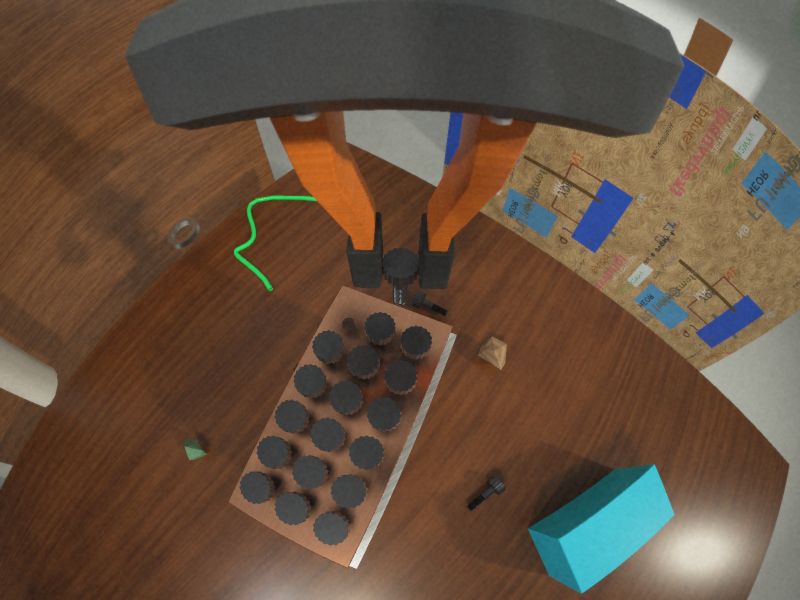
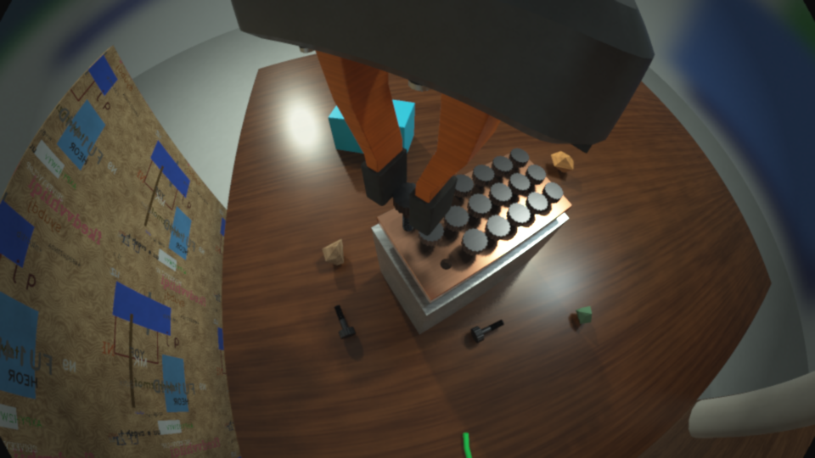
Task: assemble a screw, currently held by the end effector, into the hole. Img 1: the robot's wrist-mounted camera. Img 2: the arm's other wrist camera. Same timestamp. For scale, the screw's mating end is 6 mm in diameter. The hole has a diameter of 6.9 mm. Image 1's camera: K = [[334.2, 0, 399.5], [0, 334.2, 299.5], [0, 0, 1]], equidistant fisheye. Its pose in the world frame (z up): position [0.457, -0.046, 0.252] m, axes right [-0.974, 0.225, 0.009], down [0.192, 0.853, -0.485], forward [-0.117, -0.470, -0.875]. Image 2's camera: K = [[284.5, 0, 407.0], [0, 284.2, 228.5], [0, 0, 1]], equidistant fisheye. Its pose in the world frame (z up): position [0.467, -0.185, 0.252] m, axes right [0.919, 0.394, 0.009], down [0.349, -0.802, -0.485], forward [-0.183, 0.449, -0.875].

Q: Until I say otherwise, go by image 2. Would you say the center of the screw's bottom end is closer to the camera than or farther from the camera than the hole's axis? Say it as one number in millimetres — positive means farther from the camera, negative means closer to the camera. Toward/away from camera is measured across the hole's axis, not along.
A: 8.7
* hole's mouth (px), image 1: (348, 323)
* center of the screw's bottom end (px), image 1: (399, 300)
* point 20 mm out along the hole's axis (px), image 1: (343, 305)
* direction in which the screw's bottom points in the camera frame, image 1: [-0.01, 0.48, 0.87]
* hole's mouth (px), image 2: (446, 264)
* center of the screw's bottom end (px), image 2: (408, 226)
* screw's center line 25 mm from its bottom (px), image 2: (408, 199)
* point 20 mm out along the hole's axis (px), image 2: (451, 249)
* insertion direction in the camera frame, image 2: [-0.01, 0.48, 0.87]
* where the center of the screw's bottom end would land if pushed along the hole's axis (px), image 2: (407, 243)
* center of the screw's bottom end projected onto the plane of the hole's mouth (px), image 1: (399, 319)

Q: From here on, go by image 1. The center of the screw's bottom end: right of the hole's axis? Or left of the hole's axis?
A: right
